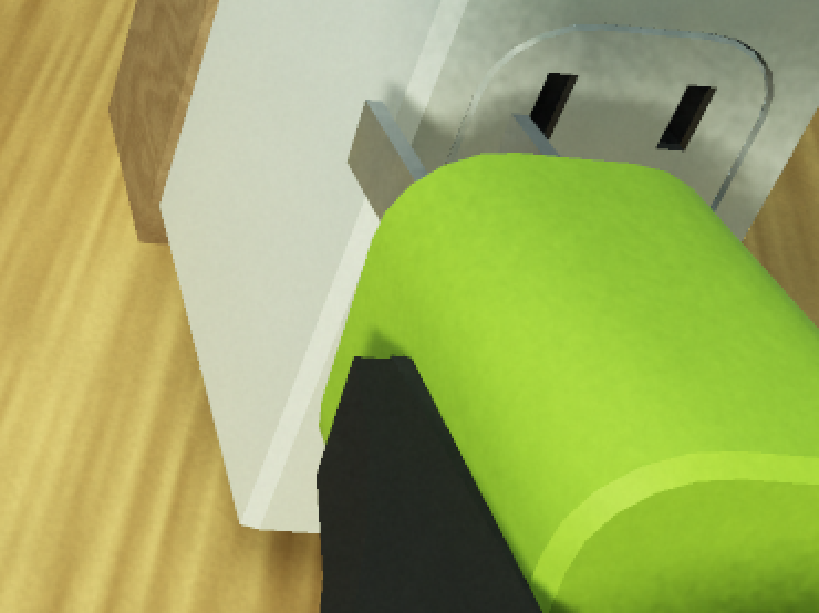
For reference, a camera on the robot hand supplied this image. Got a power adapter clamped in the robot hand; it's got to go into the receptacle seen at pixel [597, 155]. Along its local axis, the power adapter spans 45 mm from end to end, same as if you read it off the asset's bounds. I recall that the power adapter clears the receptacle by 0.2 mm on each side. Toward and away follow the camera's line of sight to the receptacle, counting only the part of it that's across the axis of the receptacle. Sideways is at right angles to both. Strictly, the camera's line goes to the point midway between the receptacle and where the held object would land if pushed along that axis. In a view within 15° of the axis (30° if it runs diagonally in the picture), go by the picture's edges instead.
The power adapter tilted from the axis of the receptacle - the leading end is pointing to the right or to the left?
Left

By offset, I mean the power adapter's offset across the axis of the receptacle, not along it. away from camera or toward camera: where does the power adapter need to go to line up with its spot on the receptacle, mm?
away from camera, 11.9 mm

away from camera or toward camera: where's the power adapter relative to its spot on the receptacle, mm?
toward camera, 11.9 mm

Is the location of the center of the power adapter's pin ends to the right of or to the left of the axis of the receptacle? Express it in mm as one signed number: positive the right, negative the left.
-14.6

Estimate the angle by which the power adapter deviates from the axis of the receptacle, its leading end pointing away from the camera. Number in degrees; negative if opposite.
6

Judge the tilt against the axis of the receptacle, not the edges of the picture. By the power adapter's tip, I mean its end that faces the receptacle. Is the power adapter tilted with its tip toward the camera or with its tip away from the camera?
It's tilted 6° with its tip away from the camera.

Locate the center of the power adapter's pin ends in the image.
[419, 185]

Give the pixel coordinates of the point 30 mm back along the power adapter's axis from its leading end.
[594, 471]

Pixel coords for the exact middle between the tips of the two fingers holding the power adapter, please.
[570, 426]

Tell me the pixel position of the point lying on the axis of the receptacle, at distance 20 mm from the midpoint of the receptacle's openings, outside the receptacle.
[714, 338]

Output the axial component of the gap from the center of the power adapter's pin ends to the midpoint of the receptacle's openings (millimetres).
5.9 mm

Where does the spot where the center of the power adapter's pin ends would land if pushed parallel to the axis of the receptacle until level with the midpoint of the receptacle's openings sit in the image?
[396, 137]

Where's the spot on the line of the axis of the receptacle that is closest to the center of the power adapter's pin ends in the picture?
[628, 204]

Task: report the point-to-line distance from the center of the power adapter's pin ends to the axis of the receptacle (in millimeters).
18.8 mm
